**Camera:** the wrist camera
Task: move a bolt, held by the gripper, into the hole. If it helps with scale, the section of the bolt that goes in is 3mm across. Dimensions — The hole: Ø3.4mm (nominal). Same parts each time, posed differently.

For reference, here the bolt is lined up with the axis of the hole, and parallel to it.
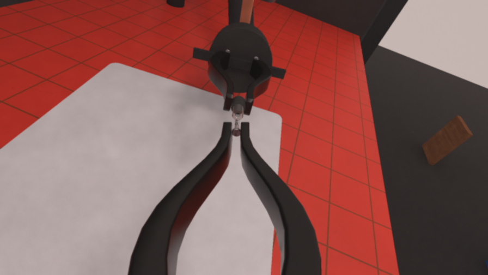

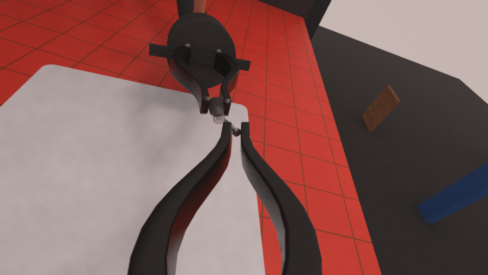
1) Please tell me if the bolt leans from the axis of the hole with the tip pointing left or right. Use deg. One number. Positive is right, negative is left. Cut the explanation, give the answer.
-19
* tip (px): x=225, y=120
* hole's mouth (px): x=219, y=119
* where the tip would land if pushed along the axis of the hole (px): x=225, y=119

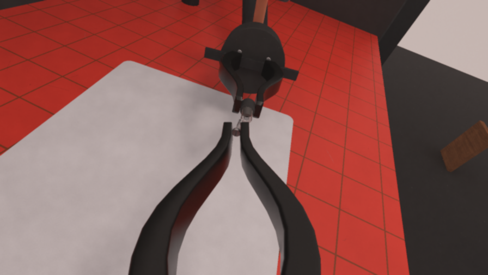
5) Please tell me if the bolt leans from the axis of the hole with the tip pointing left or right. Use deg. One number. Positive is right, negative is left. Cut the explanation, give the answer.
6
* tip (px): x=240, y=120
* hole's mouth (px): x=246, y=118
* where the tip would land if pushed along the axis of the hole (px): x=241, y=118

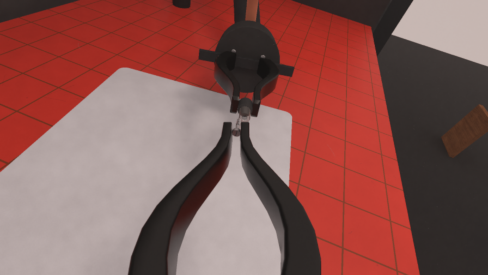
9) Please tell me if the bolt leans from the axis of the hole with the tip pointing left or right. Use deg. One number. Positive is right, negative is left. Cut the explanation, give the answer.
3
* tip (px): x=239, y=120
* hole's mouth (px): x=244, y=118
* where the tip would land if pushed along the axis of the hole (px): x=239, y=118

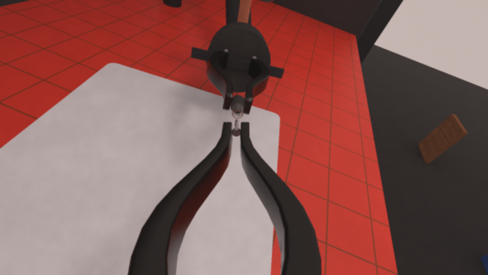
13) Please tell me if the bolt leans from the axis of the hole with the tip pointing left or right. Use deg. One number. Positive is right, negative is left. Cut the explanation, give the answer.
0
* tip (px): x=237, y=121
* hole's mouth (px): x=237, y=114
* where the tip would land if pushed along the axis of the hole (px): x=237, y=114

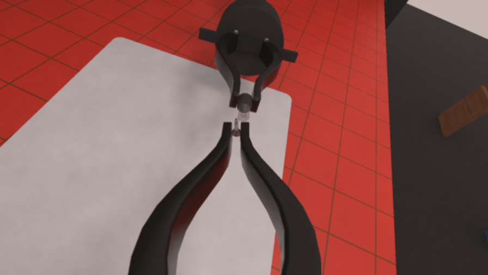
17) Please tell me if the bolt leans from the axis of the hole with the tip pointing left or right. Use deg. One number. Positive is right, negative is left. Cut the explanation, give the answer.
-3
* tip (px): x=236, y=119
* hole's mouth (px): x=243, y=117
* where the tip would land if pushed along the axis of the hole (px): x=237, y=116

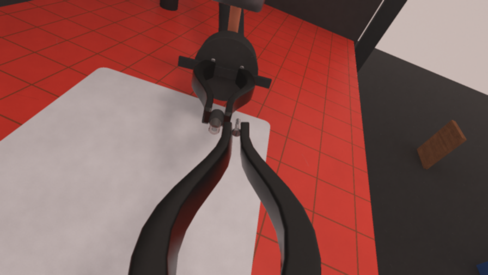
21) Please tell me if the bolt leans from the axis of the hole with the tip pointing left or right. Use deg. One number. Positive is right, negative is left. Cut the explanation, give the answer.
2
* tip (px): x=238, y=120
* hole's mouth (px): x=214, y=129
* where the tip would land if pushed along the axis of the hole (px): x=238, y=118

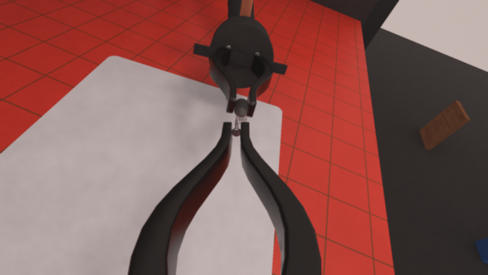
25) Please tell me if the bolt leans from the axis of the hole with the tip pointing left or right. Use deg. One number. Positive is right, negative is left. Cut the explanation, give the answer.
1
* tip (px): x=237, y=120
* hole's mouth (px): x=241, y=119
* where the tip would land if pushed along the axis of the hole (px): x=237, y=114
